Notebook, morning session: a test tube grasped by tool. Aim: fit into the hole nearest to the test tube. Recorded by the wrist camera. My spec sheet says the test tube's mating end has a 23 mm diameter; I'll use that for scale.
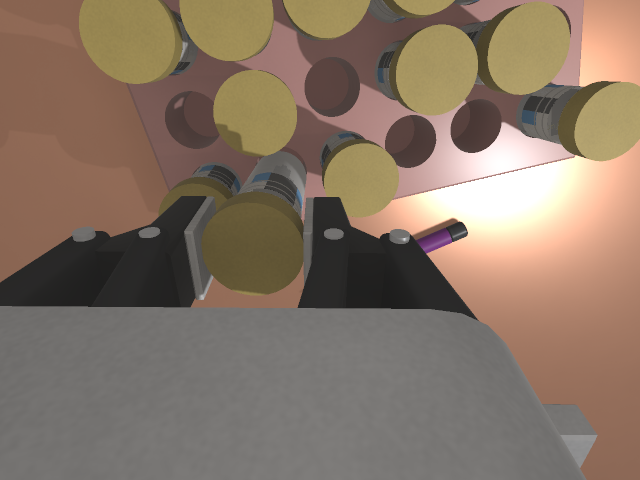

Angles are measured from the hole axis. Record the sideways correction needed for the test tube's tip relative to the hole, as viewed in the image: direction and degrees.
Left, 5°
